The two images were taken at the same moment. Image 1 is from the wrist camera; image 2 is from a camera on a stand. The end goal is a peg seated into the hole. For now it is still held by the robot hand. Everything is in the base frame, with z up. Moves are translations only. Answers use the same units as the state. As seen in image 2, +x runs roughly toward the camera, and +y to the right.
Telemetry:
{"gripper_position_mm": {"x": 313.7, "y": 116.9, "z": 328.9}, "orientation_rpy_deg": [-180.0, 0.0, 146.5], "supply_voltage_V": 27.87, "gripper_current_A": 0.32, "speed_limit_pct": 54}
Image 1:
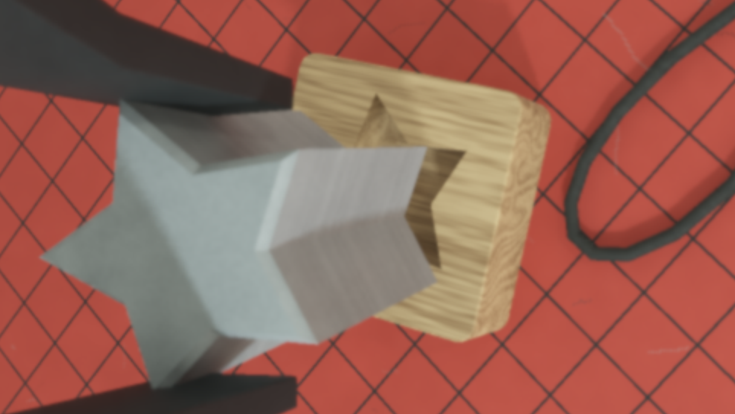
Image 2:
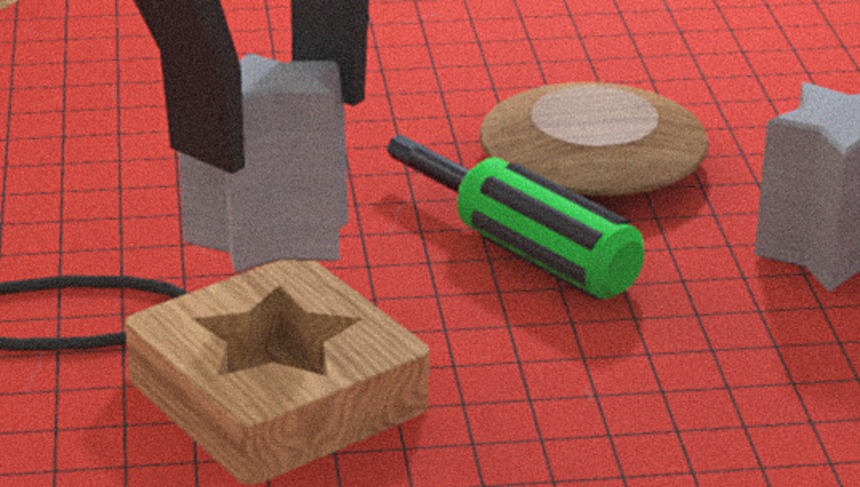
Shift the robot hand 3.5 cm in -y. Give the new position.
{"x": 313.7, "y": 81.9, "z": 328.9}
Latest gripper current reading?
0.32 A
